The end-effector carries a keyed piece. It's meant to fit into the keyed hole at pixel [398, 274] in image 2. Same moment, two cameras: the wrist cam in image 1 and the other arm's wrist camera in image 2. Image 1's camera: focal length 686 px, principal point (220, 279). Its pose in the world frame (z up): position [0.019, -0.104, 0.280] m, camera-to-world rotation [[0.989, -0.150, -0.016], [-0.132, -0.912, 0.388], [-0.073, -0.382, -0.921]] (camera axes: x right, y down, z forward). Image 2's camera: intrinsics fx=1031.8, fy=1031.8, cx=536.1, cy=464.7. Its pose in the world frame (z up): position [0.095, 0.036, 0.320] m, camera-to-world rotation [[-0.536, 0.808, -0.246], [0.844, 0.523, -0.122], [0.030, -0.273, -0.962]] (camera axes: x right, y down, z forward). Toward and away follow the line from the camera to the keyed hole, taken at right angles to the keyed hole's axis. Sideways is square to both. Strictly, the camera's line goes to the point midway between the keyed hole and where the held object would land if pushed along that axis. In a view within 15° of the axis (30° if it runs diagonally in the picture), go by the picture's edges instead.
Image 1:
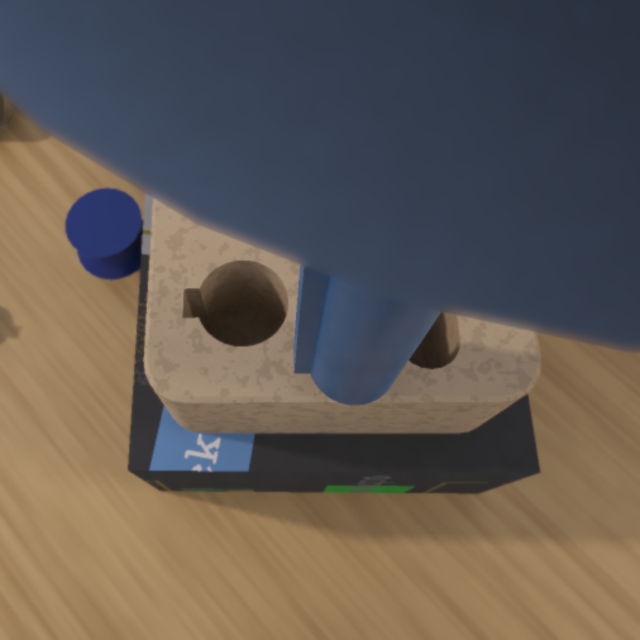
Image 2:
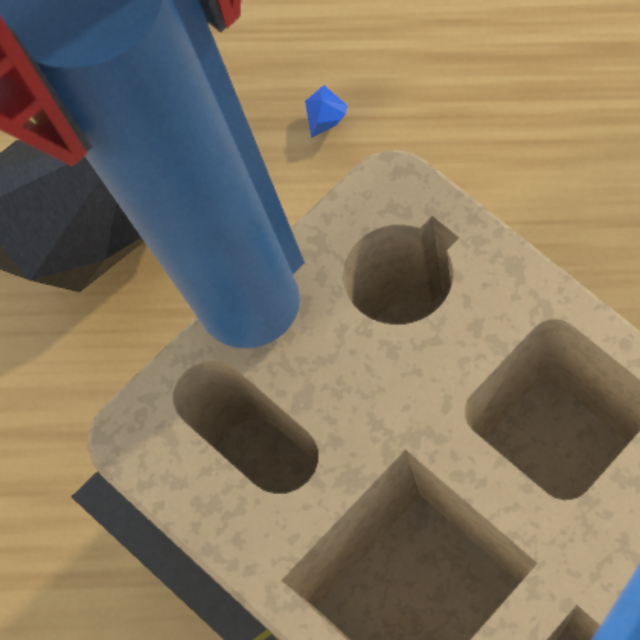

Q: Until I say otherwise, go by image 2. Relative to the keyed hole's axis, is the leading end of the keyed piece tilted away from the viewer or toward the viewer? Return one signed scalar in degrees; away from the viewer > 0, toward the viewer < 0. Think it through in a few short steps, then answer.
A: If it were straight, the keyed piece would be seen about 28° from end-on
It's seen about 29° from end-on
Its tail end leans 29 - 28 = 1° away from the viewer, so its leading end points toward the viewer
Answer: -1

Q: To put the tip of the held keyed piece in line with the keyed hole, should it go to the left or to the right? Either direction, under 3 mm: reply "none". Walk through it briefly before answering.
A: Leading end at (248, 301), keyed hole at (398, 274)
Gap along the axis ≈ 4.7 mm
Pushed straight in, it lands at (253, 310)
Its miss has a component of 147.9 px to the left
Scale that way ≈ 4.58 px/mm
Offset = 147.9 / 4.58 = 32.3 mm
Answer: Right
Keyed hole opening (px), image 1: (242, 302)
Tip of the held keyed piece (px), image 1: (352, 361)
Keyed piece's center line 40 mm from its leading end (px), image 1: (373, 306)
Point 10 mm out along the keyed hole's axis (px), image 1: (240, 288)
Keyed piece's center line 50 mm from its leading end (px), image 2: (176, 172)
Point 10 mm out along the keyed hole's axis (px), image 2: (393, 252)
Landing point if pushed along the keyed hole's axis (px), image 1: (350, 366)

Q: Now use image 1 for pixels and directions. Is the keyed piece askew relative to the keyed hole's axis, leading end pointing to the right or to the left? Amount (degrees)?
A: 0°
